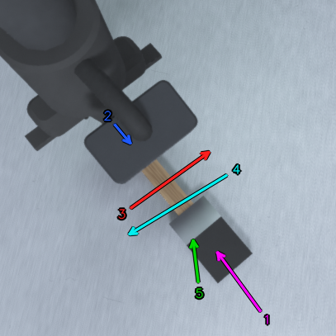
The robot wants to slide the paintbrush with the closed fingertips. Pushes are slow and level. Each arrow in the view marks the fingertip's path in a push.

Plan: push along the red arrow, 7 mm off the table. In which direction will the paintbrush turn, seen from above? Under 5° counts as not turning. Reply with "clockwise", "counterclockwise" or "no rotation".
clockwise
